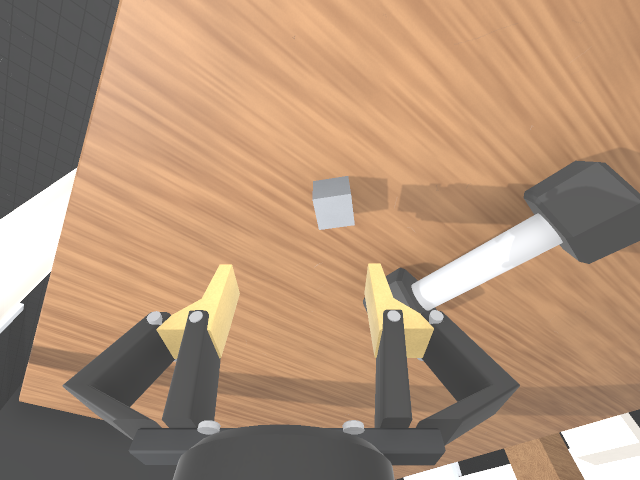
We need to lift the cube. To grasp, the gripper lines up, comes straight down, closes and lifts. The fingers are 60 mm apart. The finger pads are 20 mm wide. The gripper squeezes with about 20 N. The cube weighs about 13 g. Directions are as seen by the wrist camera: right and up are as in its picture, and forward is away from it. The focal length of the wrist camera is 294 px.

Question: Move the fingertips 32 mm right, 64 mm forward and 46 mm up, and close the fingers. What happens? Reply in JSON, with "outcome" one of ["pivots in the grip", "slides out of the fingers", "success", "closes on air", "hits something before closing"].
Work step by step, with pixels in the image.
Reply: Open fingertips: (310, 199) and (398, 198)
Their height above the table: 11 mm
Way in: clear.
The fingers overlap it by 13 mm from their tips.
Width at the pads: 25 mm
Once gripped, the pads press on it head-on.
Weight: about 13 g
Center of mass: (333, 202), 3 mm horizontally from the middle of where it's gripped
The pads can hold that.
Answer: {"outcome": "success"}

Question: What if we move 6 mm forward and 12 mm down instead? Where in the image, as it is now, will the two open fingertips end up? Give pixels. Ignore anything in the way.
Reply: (239, 302) and (364, 301)

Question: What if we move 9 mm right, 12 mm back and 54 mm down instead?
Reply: (250, 411) and (392, 411)

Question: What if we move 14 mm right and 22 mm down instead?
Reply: (266, 327) and (396, 327)

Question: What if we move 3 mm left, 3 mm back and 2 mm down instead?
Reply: (226, 286) and (359, 285)
